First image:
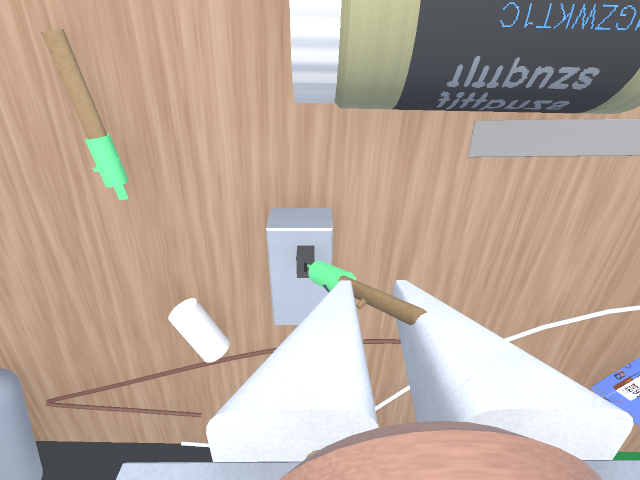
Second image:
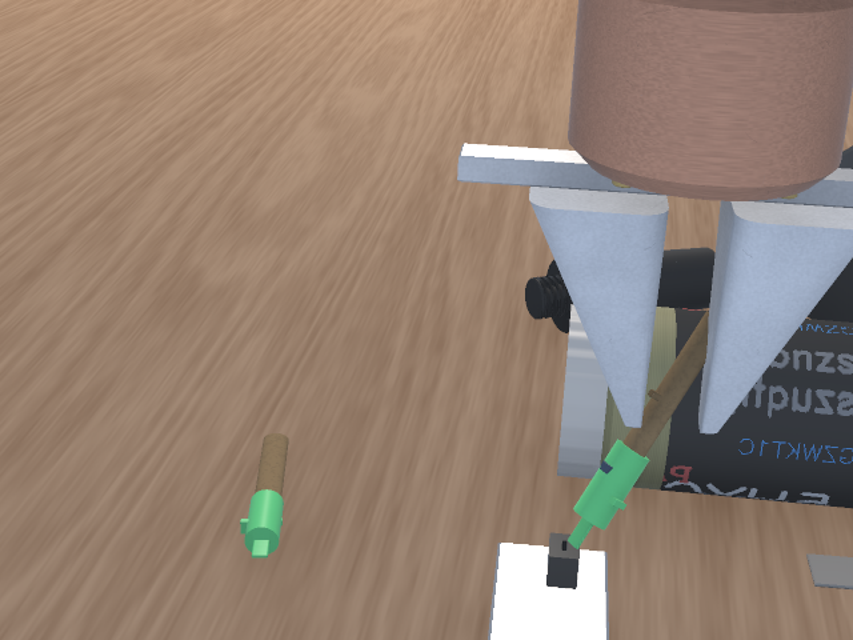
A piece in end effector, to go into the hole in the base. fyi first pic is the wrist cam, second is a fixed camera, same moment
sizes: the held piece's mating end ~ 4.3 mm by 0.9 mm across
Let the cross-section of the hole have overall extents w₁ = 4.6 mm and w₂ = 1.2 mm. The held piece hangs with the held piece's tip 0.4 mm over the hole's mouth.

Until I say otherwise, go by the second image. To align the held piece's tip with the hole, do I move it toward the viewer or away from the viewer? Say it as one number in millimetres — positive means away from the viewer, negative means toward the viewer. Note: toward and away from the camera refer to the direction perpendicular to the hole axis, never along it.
0
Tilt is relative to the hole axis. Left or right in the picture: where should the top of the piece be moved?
Left
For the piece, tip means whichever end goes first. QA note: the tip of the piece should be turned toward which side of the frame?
Right
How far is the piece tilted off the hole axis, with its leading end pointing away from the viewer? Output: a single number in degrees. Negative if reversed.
-22
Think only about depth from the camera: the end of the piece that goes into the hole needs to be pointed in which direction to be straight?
Away from the camera
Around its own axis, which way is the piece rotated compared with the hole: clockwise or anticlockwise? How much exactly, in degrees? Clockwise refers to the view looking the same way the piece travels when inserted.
anticlockwise, 31°
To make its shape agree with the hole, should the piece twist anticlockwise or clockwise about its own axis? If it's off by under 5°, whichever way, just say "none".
clockwise
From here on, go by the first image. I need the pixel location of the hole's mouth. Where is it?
(305, 267)
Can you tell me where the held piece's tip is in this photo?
(310, 268)
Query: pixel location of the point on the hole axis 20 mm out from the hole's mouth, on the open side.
(303, 298)
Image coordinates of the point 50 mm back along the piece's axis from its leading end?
(387, 304)
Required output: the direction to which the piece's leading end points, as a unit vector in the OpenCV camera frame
[-0.47, -0.14, 0.87]
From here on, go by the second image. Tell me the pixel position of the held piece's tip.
(572, 545)
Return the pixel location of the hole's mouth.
(564, 545)
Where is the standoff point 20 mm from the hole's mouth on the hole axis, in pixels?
(570, 472)
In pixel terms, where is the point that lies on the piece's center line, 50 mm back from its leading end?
(685, 368)
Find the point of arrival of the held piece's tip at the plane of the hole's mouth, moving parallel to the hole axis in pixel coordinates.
(572, 546)
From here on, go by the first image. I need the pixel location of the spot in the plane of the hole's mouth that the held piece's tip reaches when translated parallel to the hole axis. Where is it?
(310, 267)
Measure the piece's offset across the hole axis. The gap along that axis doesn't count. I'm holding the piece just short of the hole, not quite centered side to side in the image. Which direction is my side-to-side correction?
Leftward.
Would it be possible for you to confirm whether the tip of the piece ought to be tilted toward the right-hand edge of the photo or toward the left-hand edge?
It ought to be tilted toward the right-hand edge.
